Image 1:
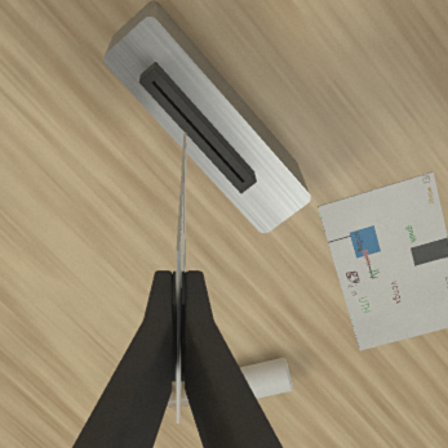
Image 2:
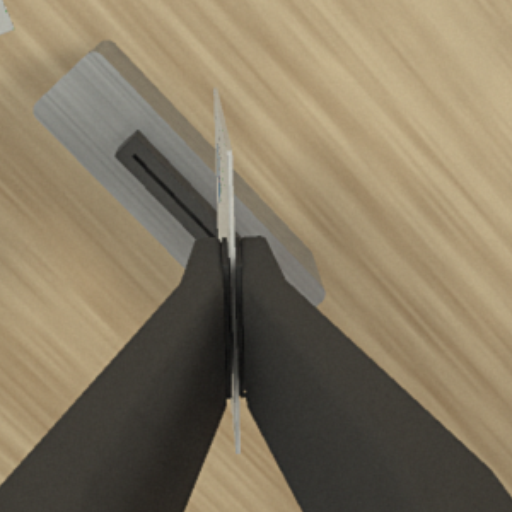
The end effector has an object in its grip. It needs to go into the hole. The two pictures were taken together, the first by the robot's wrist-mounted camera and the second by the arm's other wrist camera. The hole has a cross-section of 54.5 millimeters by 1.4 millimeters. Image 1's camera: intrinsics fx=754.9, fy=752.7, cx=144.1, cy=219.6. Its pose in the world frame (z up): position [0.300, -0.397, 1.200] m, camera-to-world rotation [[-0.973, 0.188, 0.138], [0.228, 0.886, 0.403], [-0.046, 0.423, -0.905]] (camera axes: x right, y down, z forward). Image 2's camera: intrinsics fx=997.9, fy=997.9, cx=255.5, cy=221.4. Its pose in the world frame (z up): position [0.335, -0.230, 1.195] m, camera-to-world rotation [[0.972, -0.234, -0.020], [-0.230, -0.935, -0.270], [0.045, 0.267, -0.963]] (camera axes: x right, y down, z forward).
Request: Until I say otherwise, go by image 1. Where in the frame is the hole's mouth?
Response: (199, 133)
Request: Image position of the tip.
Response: (184, 203)
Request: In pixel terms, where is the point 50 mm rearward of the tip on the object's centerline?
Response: (181, 272)
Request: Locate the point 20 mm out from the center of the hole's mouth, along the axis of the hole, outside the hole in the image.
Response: (200, 150)
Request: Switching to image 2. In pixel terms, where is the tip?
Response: (218, 195)
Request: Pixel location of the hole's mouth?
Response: (199, 223)
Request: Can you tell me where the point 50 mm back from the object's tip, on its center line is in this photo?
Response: (226, 250)
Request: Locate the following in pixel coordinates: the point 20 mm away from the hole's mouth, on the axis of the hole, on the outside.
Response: (198, 243)
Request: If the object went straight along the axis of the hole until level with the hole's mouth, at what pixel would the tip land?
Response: (217, 168)
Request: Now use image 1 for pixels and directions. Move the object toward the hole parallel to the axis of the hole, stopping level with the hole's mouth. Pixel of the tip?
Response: (184, 171)
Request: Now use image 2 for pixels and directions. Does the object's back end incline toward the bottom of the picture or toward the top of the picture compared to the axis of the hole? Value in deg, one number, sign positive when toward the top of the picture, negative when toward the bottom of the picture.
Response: 1.0
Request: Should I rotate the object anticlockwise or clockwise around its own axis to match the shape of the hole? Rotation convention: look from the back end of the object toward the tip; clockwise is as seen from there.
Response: Anticlockwise
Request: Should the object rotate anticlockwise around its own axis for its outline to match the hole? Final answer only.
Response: Yes
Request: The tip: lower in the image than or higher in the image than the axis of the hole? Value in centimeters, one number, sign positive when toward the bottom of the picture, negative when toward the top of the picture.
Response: -1.61
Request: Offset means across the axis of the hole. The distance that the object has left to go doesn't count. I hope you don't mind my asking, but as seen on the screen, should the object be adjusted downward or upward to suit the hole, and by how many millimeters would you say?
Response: Downward, 16.1 mm
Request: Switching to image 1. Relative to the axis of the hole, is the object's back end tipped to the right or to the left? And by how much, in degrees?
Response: Left, 1.3°
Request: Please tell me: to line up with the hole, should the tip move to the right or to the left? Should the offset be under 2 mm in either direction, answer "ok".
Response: Right
